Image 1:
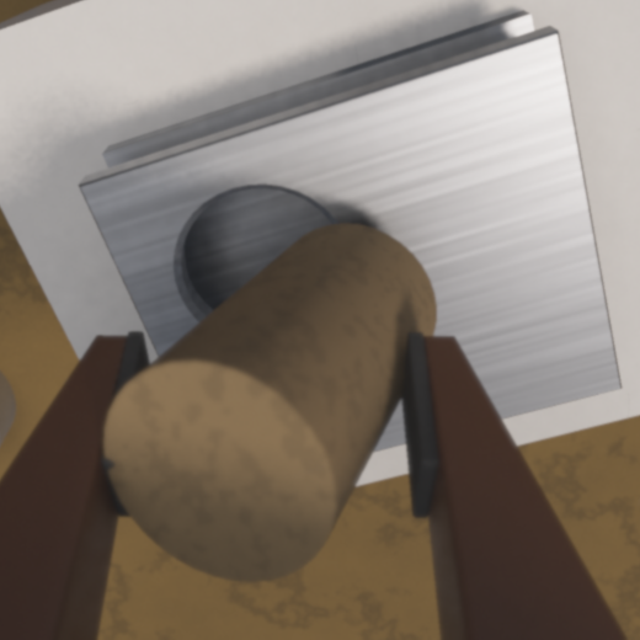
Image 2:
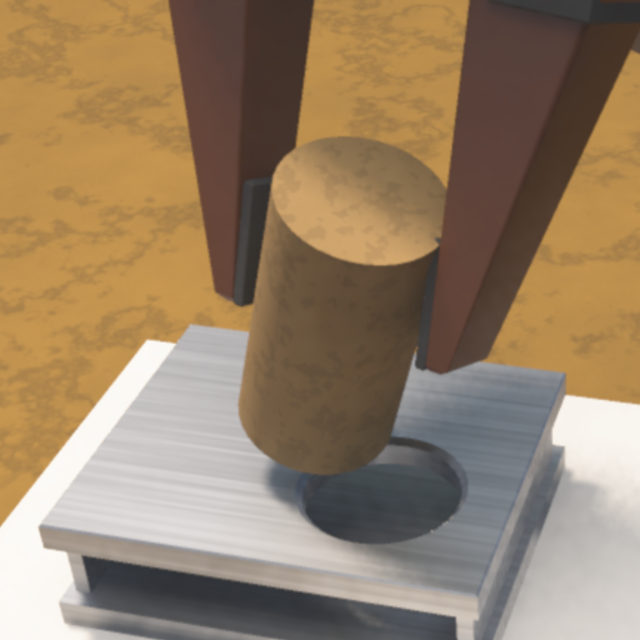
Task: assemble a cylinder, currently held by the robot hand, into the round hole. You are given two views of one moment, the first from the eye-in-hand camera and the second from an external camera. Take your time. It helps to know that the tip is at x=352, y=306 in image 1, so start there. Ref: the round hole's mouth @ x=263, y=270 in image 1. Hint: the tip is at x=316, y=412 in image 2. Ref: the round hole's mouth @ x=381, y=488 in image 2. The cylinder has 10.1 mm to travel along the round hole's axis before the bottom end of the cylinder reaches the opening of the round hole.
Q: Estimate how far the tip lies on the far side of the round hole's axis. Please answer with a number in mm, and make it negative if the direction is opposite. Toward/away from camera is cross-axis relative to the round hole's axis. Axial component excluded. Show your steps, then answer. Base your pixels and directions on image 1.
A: Image 1: tip at x=352, y=306, round hole at x=263, y=270
Image 2: tip at x=316, y=412, round hole at x=381, y=488
Let g be the gap along the axis, d the offset away from image 1's camera, and s the offset to the right in image 1
s ≈ 15.4 mm
In image 1 it looks 4.1 mm out along the axis: 0.41 g + 0.9 d - 0.11 s = 4.1
In image 2 it looks 14.8 mm out along the axis: 0.79 g + 0.48 d + 0.39 s = 14.8
Solving: g = 10.0 mm, d = 1.9 mm
Final answer: 1.9
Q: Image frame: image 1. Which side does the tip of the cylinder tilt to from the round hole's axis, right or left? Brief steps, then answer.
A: Tip at x=352, y=306
50 mm back along its center line: x=225, y=463
If it were straight, that would be at x=371, y=503
The difference has a component of 146.8 px left
At about 8.72 px/mm, that's 146.8 / 8.72 = 16.8 mm
Its back end leans asin(16.8 / 50) = 20° that way, so its tip points right
Final answer: right
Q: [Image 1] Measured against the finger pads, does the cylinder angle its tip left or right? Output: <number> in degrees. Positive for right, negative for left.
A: 20
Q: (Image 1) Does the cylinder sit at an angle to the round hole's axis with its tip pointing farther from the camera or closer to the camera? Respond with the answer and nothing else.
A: farther
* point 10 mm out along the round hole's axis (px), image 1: x=260, y=294
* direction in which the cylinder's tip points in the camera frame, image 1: [0.34, -0.37, 0.86]
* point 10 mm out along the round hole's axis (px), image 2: x=378, y=444
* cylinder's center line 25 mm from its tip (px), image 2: x=336, y=319
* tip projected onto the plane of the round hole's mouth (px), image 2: x=321, y=456
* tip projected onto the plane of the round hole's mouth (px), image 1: x=349, y=280
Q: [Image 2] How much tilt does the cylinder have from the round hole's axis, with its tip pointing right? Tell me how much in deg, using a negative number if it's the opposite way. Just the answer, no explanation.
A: -12
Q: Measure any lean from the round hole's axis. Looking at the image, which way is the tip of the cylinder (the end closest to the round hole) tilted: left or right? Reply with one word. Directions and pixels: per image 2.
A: left
